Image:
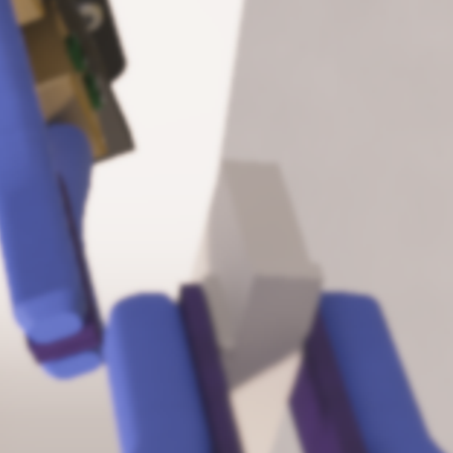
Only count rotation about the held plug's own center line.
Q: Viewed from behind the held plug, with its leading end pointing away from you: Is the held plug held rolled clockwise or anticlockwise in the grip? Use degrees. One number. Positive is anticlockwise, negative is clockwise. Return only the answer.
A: -4.5

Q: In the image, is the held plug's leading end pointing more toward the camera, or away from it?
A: Away

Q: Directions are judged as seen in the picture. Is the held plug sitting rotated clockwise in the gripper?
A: Yes
